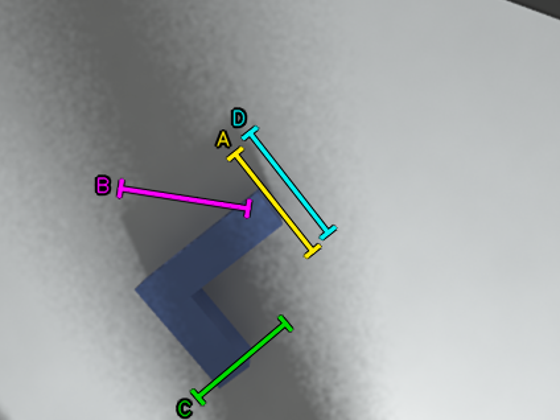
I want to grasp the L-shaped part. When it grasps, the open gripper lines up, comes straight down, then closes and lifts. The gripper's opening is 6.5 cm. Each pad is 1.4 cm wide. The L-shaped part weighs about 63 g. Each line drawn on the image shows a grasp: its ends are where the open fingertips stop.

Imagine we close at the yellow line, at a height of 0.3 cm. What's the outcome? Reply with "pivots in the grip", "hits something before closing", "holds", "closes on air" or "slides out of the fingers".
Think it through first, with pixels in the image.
Open fingertips: (235, 153) and (312, 251)
Way in: clear.
The fingers overlap it by 2.5 cm from their tips.
Width at the pads: 1.9 cm
Once gripped, the pads press on it head-on.
Weight: about 63 g
Center of mass: (209, 284), 5.1 cm horizontally from the middle of where it's gripped
The pads can hold that.
Answer: holds
